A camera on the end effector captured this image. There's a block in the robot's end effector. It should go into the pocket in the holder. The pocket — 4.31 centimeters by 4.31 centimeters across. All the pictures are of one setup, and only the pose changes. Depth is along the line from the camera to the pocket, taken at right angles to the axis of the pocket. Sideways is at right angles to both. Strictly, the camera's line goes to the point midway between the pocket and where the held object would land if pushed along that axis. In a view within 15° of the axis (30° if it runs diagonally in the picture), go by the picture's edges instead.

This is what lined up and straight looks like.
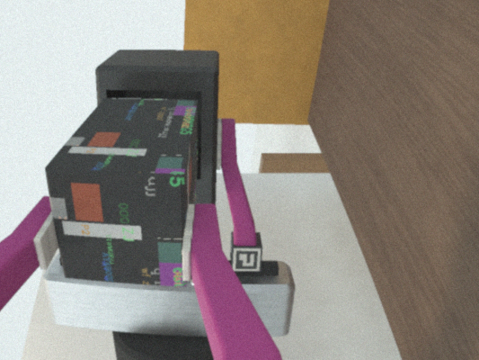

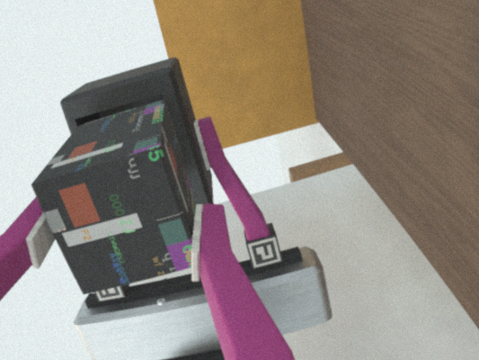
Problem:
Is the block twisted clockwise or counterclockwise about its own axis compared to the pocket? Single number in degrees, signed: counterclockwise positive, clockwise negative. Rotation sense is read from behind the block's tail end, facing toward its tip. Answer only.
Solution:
1

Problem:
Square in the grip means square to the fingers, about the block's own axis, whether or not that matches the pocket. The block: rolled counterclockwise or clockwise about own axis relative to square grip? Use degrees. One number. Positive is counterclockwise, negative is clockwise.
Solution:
17

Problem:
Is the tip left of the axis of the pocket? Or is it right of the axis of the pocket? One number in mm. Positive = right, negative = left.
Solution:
2

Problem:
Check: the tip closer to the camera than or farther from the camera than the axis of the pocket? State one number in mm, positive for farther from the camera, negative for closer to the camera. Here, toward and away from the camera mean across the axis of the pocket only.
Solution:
-1

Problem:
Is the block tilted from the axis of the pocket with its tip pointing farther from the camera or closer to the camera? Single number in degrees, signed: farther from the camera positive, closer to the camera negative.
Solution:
3
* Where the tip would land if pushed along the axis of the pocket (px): (137, 150)

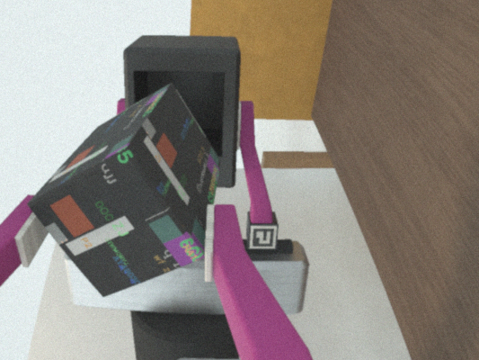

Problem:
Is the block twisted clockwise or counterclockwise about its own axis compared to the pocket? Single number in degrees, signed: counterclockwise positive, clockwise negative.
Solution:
32

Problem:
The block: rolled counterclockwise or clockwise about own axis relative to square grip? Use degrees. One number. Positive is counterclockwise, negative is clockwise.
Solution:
32

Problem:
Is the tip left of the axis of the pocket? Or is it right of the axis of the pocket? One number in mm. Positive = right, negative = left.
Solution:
-5

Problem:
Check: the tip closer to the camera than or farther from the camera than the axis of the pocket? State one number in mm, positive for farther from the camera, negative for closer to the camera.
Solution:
8
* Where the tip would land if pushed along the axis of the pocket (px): (164, 125)

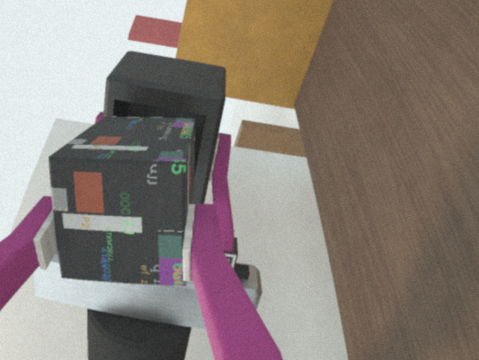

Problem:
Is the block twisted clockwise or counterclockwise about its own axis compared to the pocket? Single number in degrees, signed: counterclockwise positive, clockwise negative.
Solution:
9

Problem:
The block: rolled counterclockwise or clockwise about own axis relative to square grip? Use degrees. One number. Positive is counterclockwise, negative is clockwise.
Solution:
0

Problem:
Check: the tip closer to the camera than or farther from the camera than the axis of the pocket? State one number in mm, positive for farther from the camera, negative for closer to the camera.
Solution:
-1

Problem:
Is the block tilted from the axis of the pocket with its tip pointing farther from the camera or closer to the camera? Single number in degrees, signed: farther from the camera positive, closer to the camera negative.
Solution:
15
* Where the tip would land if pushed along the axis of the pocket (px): (154, 146)
